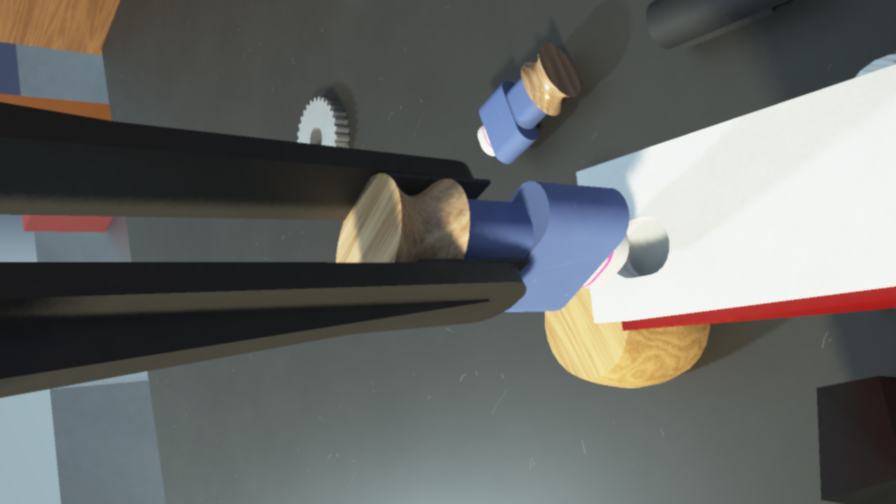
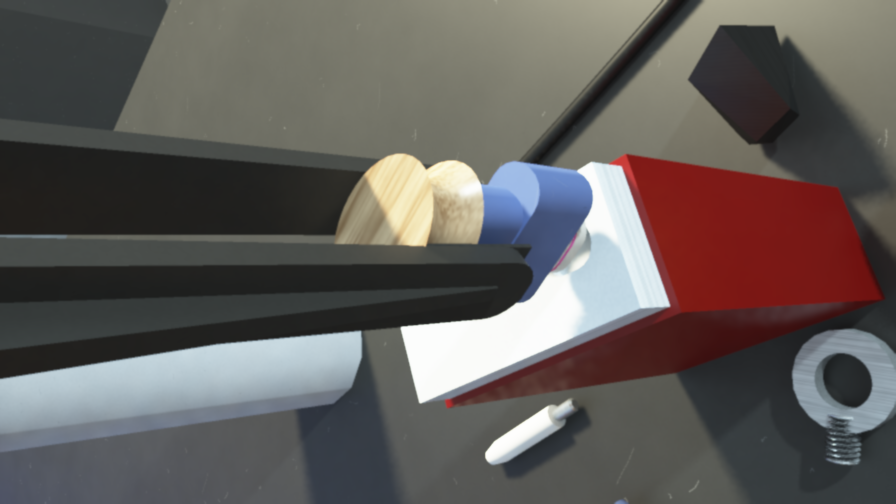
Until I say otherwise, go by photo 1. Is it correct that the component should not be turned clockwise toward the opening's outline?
No
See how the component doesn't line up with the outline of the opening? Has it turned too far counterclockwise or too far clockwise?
counterclockwise
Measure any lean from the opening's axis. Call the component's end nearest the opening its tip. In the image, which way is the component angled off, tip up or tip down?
Tip down
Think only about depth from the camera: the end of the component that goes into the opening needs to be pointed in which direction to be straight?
Away from the camera
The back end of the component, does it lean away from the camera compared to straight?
Yes
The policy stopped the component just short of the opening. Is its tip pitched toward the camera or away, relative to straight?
Its tip is pitched toward the camera.
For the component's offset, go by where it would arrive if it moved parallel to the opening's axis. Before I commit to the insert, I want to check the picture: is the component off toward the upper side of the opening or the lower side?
It's off toward the lower side in the picture.
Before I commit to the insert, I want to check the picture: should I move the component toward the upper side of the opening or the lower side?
Move it toward the upper side in the picture.
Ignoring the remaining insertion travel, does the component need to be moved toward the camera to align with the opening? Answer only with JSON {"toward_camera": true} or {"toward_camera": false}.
{"toward_camera": true}
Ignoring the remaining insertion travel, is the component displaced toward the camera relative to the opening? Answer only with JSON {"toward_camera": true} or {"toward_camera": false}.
{"toward_camera": false}
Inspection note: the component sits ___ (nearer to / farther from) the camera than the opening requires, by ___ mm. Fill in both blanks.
Farther from, 4 mm
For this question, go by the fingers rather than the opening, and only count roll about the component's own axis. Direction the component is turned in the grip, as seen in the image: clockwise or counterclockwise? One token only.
counterclockwise
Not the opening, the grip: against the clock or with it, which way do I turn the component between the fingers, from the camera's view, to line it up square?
with
